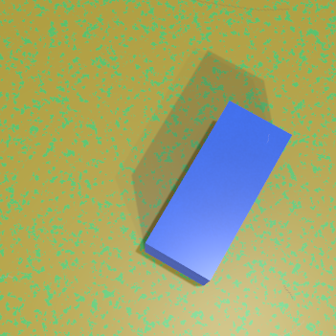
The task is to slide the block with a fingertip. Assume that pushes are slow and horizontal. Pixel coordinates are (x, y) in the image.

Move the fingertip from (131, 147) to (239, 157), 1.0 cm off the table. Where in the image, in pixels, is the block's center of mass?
(216, 195)

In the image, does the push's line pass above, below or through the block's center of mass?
Above it

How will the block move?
It slides, and turns clockwise by about 35° (seen from above).
